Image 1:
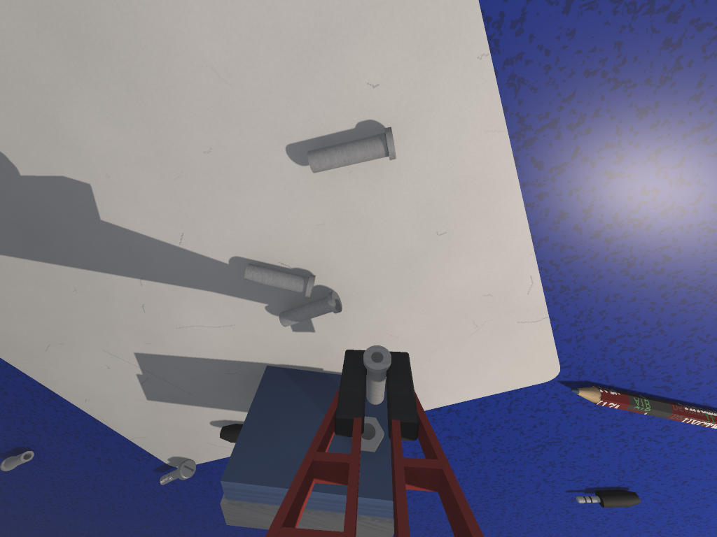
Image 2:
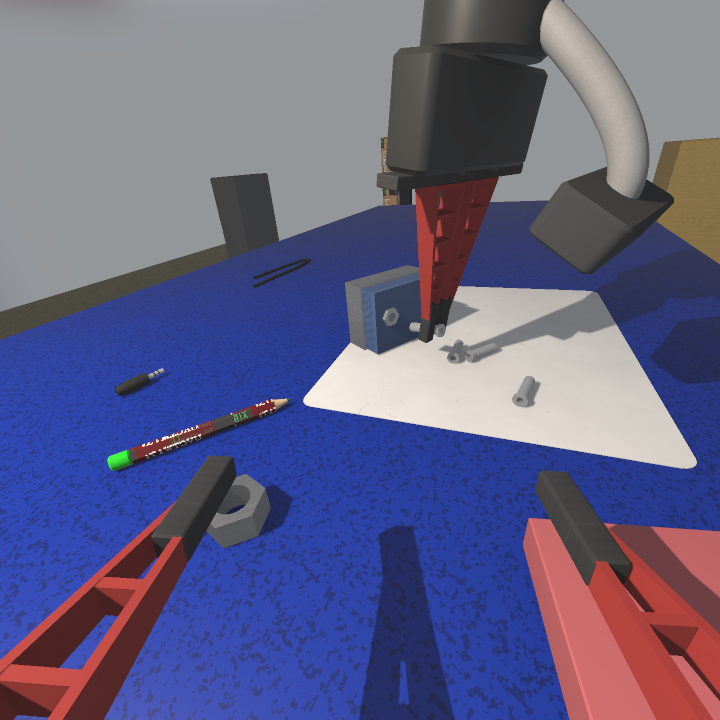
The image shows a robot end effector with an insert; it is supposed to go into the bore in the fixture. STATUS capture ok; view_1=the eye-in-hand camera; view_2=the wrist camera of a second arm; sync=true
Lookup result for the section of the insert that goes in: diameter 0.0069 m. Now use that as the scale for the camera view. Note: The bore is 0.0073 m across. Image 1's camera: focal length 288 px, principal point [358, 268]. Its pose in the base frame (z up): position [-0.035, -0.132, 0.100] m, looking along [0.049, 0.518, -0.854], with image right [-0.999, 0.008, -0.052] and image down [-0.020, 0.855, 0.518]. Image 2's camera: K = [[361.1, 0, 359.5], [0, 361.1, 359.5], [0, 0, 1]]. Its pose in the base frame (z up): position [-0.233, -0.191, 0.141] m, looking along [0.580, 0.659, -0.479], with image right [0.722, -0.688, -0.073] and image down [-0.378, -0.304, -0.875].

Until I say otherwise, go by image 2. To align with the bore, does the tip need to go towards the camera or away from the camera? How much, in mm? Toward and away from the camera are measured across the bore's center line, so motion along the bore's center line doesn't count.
towards, 1 mm

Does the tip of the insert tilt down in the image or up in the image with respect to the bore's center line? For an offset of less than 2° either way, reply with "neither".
down

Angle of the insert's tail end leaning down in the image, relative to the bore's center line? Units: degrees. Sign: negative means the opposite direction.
-11.3
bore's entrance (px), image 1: [367, 431]
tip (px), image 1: [375, 395]
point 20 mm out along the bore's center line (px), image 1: [374, 403]
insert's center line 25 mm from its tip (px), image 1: [377, 359]
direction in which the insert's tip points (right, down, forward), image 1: [0.01, 0.77, 0.64]
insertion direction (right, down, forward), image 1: [-0.12, 0.85, 0.52]
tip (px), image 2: [412, 326]
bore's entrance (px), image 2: [392, 317]
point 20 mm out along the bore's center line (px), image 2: [409, 324]
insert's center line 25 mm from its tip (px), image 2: [440, 330]
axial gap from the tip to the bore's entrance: 23 mm
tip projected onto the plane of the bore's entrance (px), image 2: [392, 318]
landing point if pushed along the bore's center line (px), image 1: [367, 428]
